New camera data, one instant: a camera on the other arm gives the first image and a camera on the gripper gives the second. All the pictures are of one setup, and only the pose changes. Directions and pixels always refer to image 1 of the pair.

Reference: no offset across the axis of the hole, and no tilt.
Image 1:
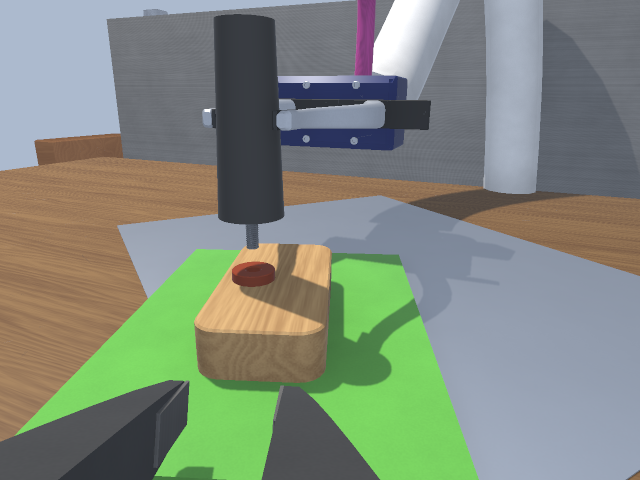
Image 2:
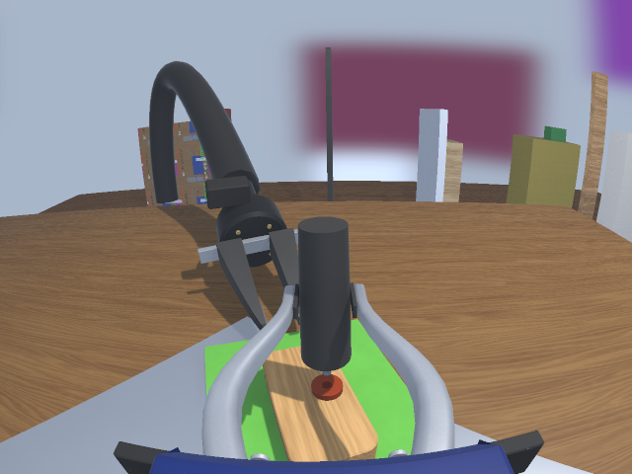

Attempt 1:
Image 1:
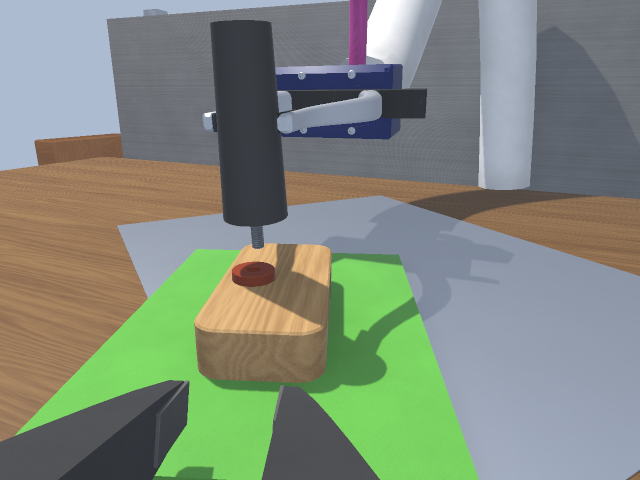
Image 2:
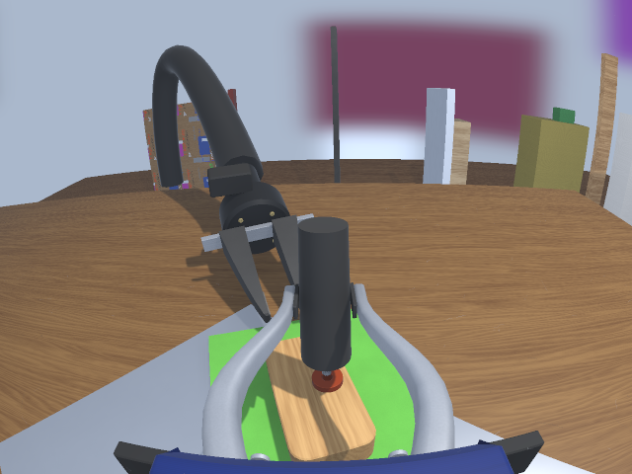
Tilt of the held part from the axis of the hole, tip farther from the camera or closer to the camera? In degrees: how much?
farther, 3 deg
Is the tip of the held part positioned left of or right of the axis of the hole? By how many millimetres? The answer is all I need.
right, 3 mm
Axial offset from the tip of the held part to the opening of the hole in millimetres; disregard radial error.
9 mm

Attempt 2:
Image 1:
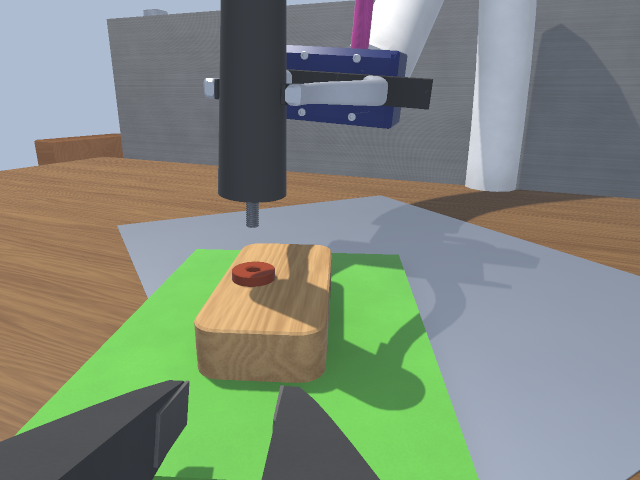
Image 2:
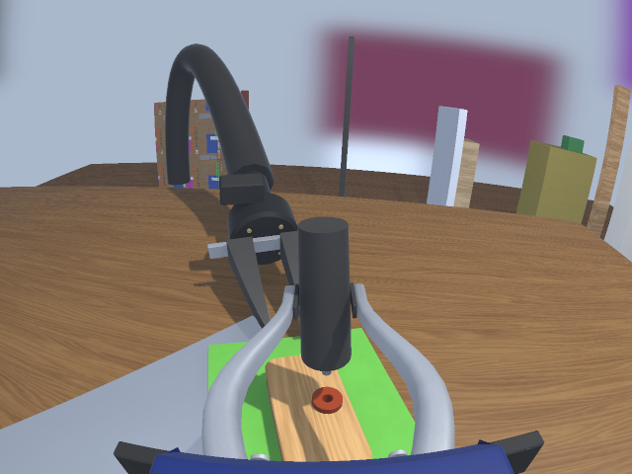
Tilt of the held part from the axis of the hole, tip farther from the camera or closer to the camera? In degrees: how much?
farther, 4 deg
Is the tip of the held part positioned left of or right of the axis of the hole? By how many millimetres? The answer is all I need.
0 mm
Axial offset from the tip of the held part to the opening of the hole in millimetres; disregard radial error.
22 mm

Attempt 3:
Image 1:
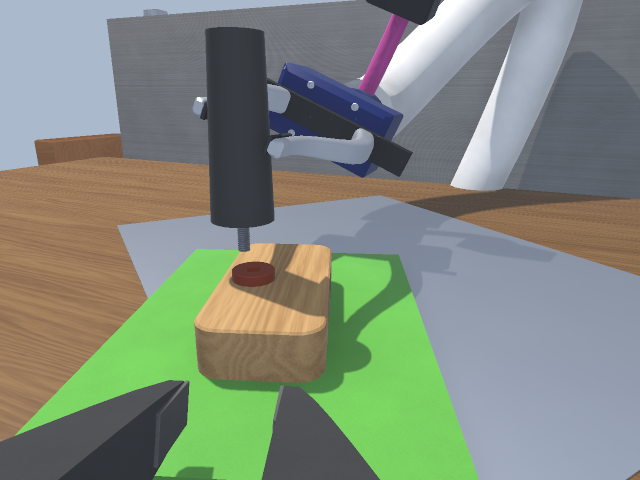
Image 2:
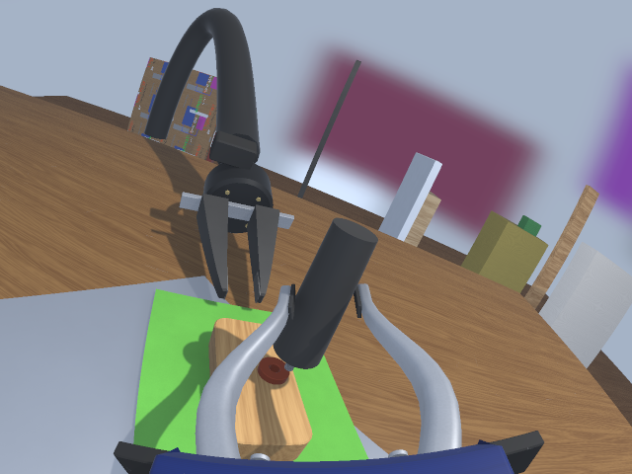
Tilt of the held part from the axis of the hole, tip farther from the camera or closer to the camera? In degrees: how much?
0 deg
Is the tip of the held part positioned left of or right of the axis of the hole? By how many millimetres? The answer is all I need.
left, 4 mm
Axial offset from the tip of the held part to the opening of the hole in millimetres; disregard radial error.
7 mm

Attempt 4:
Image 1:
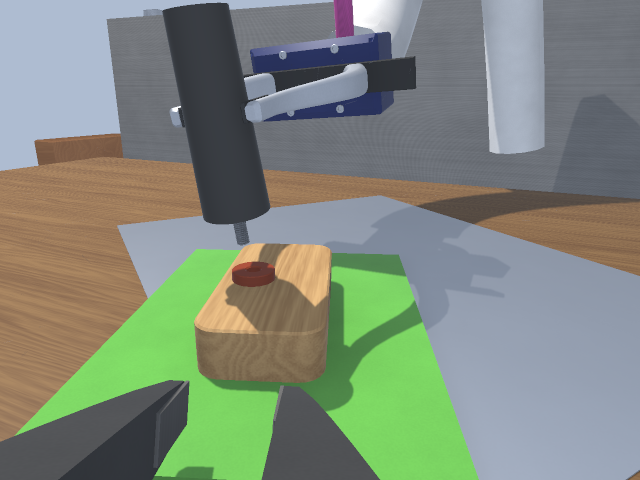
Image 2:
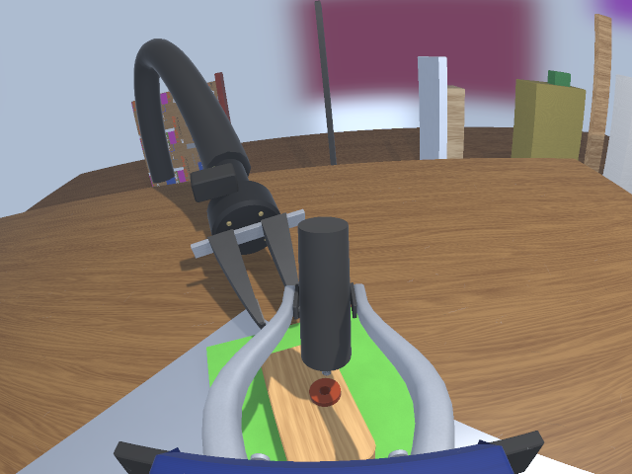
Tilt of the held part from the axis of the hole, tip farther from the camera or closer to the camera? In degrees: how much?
farther, 5 deg
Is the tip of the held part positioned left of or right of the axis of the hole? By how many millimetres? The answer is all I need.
left, 4 mm
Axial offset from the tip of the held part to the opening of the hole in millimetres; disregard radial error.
14 mm

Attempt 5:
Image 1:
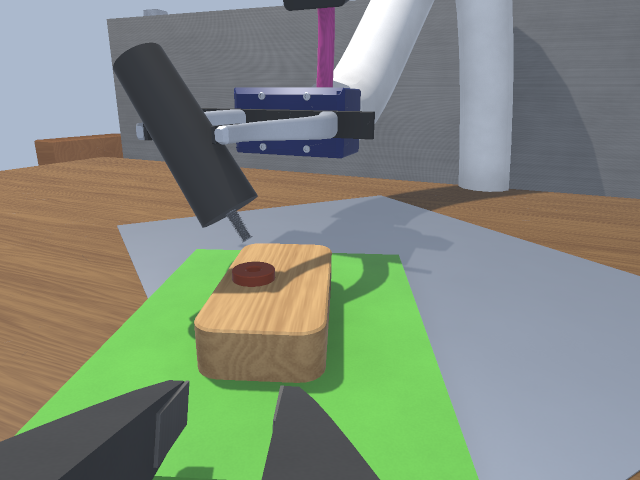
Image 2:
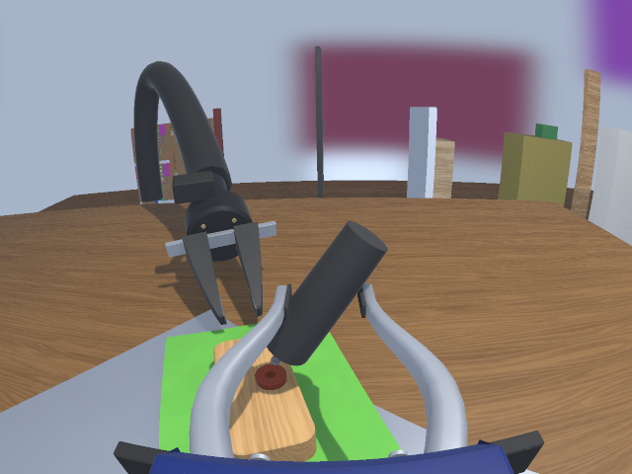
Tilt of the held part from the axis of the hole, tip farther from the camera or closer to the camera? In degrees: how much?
closer, 18 deg
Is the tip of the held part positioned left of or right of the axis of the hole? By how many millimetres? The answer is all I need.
left, 2 mm
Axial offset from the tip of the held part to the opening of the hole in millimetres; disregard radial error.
13 mm
